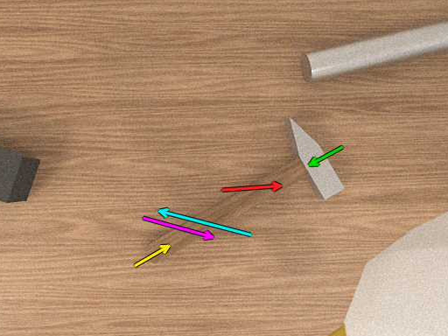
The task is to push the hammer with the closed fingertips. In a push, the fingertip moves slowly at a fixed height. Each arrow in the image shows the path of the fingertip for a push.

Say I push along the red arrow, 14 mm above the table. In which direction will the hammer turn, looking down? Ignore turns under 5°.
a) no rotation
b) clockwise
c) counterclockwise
c

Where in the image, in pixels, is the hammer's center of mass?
[302, 169]

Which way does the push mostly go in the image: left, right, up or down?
right

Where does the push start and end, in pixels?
From [222, 190] to [280, 185]
